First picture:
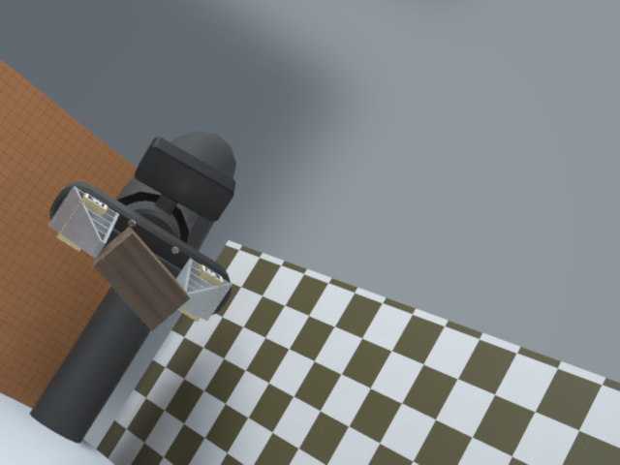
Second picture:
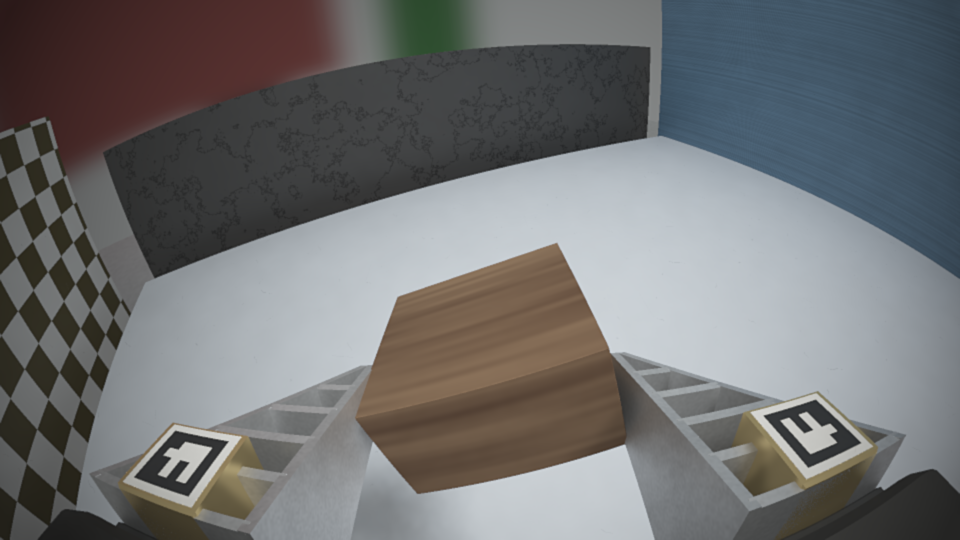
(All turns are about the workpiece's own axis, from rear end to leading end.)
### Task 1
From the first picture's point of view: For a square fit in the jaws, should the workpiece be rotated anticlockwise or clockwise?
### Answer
anticlockwise
